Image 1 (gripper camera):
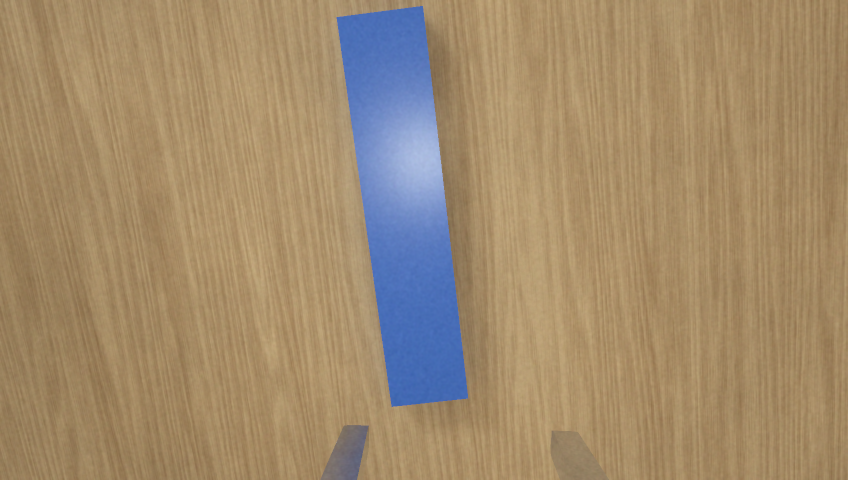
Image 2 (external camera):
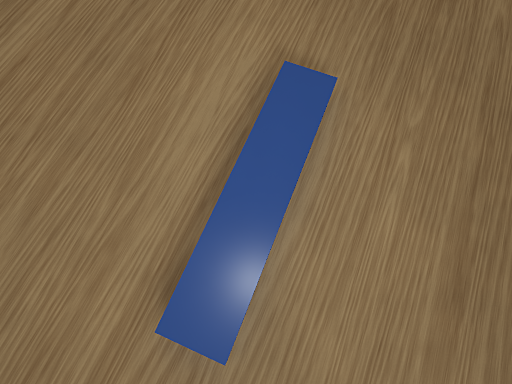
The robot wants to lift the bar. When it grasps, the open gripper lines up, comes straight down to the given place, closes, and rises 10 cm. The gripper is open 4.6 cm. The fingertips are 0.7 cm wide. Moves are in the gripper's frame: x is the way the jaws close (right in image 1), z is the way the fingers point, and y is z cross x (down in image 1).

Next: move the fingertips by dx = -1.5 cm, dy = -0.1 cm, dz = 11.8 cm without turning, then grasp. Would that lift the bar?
No.

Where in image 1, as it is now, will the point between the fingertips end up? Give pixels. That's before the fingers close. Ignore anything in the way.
(412, 299)

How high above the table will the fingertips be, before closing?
2.1 cm

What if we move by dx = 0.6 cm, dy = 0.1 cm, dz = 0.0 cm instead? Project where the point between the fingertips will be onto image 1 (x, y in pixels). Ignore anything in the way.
(484, 442)

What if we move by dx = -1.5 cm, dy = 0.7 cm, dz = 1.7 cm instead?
(403, 428)

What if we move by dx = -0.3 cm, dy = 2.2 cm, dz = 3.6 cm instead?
(443, 443)

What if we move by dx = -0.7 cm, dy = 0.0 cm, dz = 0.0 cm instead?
(433, 438)

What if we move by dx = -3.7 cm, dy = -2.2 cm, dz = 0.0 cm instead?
(311, 351)

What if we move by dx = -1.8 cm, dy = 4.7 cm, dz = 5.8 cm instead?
(397, 473)

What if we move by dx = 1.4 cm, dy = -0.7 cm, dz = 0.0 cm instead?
(515, 415)
